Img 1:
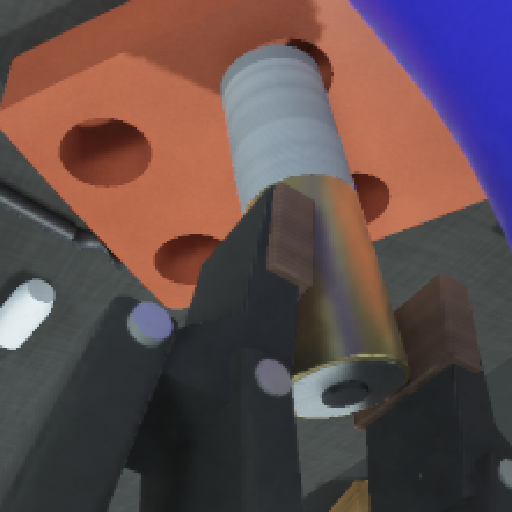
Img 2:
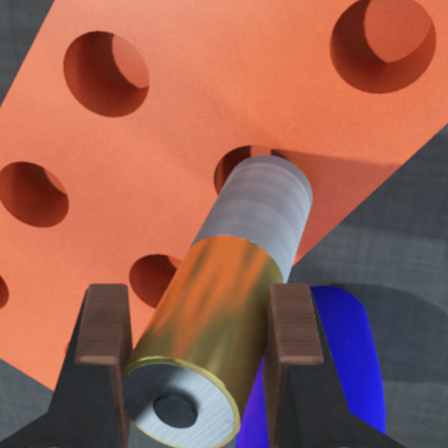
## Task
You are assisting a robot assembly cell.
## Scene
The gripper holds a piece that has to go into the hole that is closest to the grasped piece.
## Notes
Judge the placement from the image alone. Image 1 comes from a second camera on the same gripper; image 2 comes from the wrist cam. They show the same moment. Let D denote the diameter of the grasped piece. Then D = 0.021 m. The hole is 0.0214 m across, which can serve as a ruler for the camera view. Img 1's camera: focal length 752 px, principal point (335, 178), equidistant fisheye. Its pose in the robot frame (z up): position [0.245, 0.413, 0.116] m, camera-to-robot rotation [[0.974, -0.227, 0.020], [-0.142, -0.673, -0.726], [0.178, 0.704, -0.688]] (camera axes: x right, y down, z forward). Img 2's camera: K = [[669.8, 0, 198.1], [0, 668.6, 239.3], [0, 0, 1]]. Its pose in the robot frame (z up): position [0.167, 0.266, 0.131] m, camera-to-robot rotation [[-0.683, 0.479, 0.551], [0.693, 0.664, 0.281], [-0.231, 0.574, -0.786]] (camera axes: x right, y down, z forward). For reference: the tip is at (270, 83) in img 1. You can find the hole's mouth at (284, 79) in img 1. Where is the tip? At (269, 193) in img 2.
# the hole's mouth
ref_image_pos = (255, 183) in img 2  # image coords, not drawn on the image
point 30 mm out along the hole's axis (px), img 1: (304, 178)
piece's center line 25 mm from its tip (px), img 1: (291, 171)
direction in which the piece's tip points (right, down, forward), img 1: [-0.21, -0.74, 0.64]
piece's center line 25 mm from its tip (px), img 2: (244, 250)
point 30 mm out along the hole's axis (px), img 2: (232, 255)
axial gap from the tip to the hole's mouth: 3.7 mm
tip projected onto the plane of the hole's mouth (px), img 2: (271, 185)
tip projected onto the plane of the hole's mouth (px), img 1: (269, 72)

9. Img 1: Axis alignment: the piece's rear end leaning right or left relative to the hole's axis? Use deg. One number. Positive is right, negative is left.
+2

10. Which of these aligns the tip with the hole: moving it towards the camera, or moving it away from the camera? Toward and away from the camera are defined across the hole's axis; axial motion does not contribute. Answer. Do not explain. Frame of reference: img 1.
away

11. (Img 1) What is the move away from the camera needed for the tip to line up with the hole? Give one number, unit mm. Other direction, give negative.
+2.6

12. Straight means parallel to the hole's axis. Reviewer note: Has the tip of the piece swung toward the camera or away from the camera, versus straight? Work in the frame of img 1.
The tip has swung 4° toward the camera.

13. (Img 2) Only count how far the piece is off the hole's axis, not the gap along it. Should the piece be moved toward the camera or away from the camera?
away from the camera
